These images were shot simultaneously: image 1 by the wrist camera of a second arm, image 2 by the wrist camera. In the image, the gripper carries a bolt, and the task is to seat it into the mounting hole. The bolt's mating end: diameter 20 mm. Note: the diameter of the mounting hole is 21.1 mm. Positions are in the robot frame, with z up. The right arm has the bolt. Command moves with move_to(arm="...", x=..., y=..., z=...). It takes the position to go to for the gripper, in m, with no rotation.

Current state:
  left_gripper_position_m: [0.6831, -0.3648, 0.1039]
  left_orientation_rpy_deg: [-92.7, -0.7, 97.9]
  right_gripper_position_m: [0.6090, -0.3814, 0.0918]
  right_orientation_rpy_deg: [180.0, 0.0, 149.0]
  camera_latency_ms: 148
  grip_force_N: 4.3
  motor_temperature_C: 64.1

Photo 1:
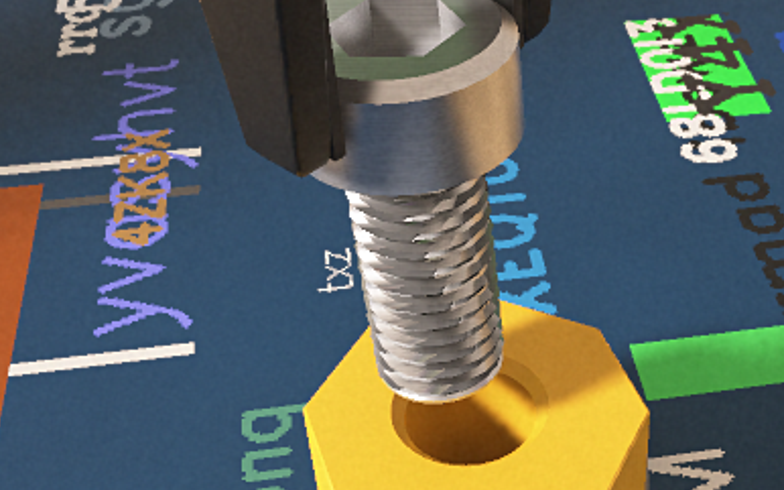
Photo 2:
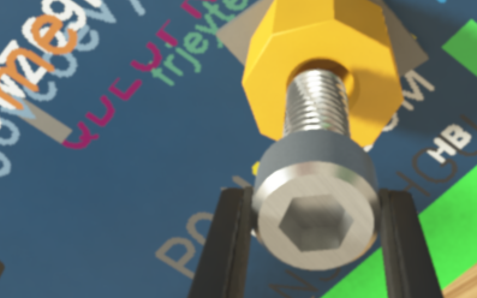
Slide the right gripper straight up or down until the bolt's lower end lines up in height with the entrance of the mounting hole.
move_to(arm="right", x=0.6090, y=-0.3814, z=0.0827)

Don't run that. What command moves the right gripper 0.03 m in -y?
move_to(arm="right", x=0.6090, y=-0.4114, z=0.0918)
